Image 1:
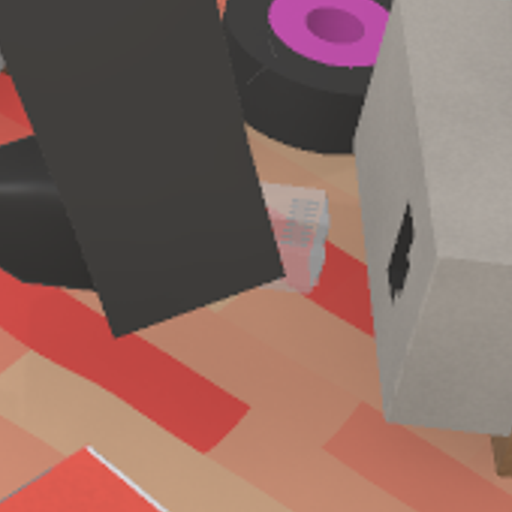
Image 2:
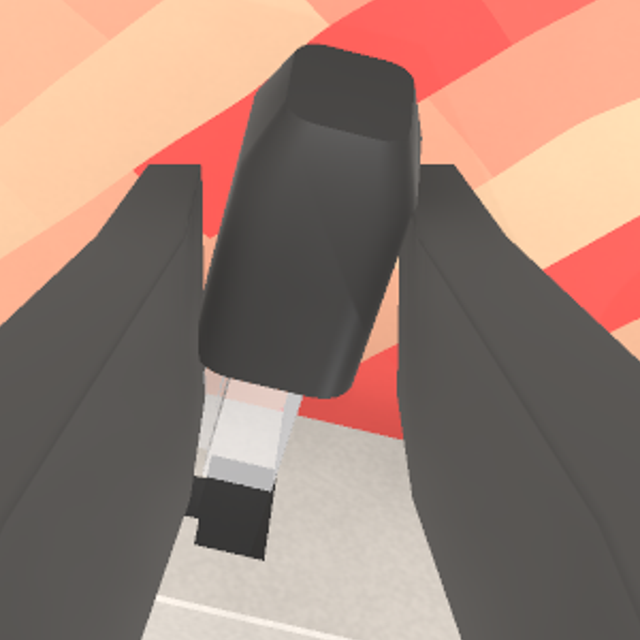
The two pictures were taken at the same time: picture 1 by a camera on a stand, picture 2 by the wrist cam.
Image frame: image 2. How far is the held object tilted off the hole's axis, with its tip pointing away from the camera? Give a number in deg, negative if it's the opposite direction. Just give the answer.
0

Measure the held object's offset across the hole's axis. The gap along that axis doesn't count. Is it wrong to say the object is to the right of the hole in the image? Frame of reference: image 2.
Yes

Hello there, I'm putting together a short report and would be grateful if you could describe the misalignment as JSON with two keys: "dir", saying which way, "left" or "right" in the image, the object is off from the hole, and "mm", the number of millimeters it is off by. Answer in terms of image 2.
{"dir": "left", "mm": 1}

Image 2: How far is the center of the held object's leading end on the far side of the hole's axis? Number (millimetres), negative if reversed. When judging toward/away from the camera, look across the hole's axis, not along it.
-1

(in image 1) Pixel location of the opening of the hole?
[400, 252]

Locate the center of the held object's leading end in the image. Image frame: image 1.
[319, 242]

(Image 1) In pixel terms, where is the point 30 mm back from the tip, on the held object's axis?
[80, 213]

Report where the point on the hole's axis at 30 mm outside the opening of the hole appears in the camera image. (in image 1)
[164, 224]

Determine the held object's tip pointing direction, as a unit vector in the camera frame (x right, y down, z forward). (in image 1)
[0.99, 0.12, 0.08]

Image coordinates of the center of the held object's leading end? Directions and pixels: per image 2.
[244, 440]

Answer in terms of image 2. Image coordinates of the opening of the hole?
[237, 506]

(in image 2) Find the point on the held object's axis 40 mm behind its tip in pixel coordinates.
[345, 110]

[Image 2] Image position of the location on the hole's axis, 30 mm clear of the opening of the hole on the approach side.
[304, 290]

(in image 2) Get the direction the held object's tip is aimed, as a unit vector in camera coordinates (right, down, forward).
[-0.23, 0.75, 0.63]

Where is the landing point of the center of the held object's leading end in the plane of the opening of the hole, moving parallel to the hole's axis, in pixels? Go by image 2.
[222, 512]

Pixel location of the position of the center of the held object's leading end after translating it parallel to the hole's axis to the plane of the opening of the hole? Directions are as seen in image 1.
[403, 252]

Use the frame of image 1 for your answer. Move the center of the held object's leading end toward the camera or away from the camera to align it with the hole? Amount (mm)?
Away, 2 mm

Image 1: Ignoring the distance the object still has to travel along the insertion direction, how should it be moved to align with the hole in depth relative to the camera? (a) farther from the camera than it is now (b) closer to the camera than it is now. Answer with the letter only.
a
